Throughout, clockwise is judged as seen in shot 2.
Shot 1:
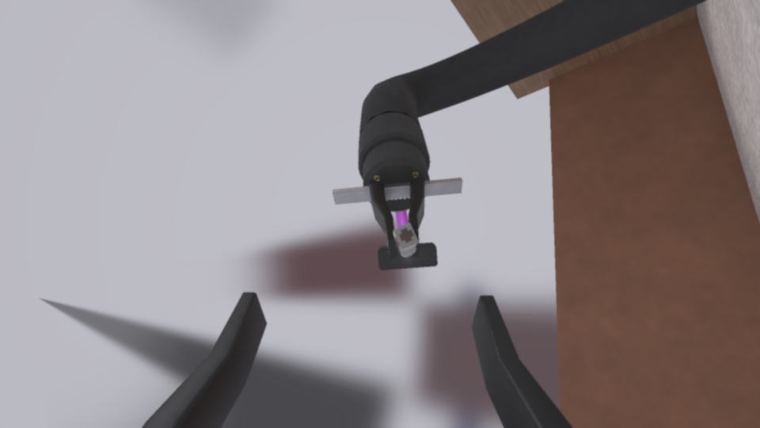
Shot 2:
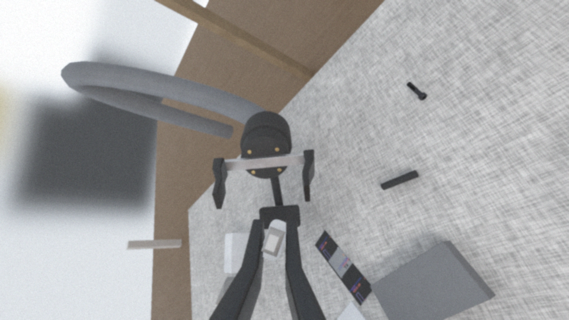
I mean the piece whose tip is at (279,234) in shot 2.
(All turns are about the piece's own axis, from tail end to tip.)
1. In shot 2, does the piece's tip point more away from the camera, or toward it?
away
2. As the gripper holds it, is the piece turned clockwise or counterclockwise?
clockwise
